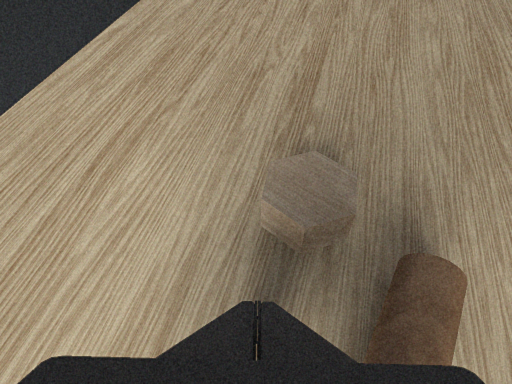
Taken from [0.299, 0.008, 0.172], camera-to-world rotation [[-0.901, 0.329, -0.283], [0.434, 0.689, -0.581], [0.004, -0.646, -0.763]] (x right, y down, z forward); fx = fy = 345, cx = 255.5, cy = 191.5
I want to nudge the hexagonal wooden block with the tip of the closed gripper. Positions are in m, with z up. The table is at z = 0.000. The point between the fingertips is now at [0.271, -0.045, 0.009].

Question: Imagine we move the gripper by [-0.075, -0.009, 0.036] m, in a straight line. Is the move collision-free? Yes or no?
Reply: Yes

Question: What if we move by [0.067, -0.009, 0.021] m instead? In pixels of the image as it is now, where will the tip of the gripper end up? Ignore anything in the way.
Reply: [92, 350]

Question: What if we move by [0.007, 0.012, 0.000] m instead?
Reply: [255, 349]
